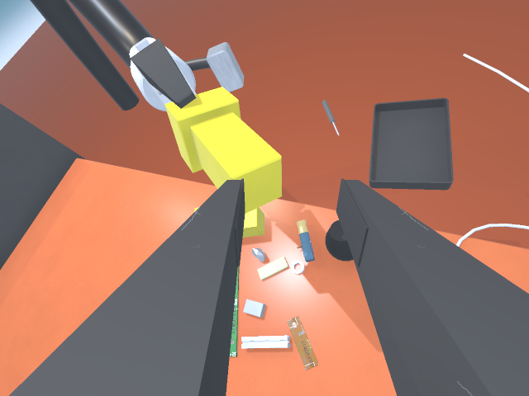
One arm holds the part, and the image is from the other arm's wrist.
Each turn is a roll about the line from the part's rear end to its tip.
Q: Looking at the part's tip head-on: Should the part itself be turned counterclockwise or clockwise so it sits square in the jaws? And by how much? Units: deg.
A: Counterclockwise, 19°
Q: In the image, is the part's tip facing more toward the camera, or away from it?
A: Toward
